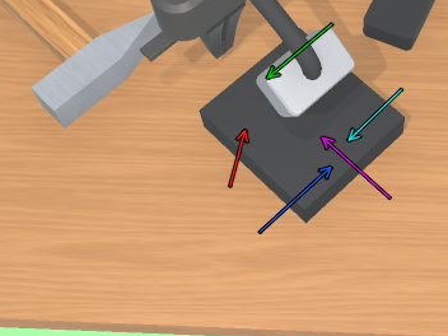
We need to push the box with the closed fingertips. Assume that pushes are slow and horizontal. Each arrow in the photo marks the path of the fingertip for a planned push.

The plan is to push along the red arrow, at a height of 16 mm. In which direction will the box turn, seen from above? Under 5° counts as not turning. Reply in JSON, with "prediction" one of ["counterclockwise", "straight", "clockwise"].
{"prediction": "clockwise"}

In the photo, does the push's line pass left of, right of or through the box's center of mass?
Left of it

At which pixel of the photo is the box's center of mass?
(302, 122)

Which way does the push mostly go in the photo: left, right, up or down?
up

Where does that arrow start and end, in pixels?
From (230, 186) to (245, 130)
